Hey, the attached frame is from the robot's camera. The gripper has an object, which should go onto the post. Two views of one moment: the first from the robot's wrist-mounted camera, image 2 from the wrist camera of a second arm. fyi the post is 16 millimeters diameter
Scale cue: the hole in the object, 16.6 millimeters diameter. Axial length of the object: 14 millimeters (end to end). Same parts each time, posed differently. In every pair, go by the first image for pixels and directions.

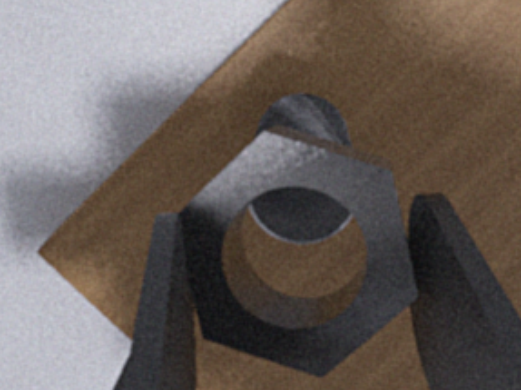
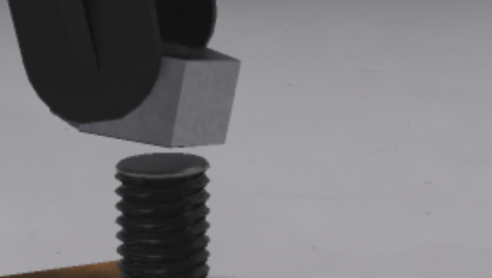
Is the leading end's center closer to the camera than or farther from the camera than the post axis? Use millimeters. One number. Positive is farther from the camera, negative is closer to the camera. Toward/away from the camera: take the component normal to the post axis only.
+4.3
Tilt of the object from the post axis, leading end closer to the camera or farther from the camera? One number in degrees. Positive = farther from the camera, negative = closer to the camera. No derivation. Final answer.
+10
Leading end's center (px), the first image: (305, 236)
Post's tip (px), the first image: (302, 191)

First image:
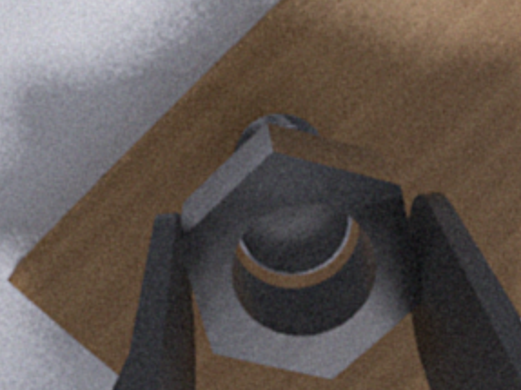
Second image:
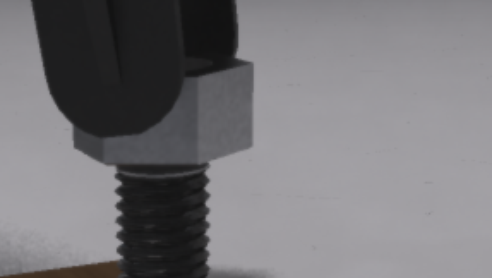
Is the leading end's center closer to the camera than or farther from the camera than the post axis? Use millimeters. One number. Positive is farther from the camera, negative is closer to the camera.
0.0
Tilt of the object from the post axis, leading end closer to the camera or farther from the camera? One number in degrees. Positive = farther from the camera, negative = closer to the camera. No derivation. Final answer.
0
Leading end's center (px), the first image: (295, 229)
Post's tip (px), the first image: (293, 223)
